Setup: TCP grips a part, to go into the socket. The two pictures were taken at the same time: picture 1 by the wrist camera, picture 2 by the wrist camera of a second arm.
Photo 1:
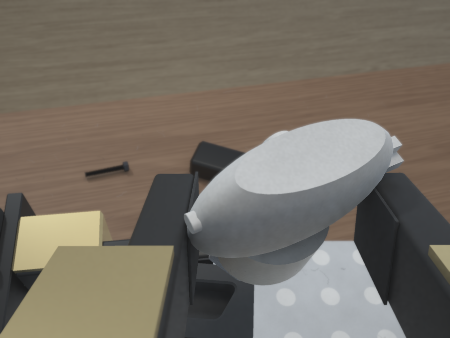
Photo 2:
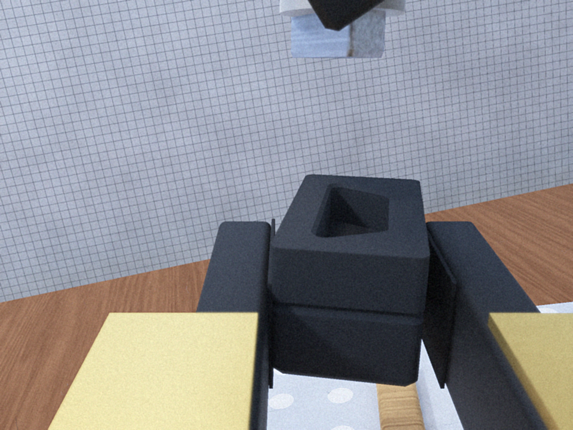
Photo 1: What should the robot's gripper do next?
Tilt the part's back end 6° left, pivoting on its tip. Roll it 31° clockwise, as seen from its back end. Move the part 18.1 mm left and 7.8 mm towards the camera. Then guide it straight in.
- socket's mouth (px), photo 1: x=189, y=298
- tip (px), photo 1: x=257, y=254
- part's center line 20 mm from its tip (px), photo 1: x=276, y=222
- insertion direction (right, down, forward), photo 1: [-0.07, 0.56, 0.82]
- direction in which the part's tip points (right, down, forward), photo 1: [-0.17, 0.55, 0.81]
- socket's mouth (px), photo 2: x=356, y=208
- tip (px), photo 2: x=339, y=57
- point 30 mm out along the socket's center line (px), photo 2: x=364, y=37
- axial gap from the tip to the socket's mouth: 25.0 mm
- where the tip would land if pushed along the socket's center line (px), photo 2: x=334, y=177
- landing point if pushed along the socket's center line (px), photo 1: x=247, y=285
